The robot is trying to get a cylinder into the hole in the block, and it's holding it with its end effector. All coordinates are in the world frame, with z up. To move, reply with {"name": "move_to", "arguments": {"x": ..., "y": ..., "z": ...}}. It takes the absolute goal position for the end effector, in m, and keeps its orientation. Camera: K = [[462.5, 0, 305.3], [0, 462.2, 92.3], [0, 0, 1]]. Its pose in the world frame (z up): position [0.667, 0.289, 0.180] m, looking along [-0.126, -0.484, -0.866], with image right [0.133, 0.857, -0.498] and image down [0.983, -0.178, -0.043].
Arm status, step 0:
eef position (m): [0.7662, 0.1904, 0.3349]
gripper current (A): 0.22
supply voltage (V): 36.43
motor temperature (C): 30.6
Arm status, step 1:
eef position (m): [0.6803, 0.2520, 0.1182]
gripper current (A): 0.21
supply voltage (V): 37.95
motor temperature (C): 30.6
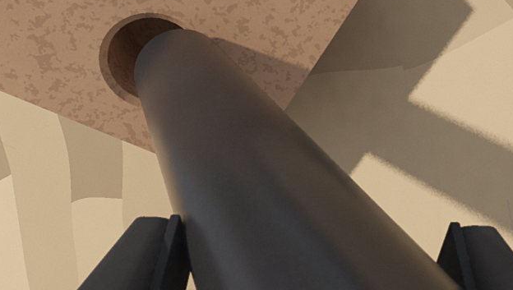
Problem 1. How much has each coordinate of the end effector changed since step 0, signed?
[-0.0859, 0.0616, -0.2167]
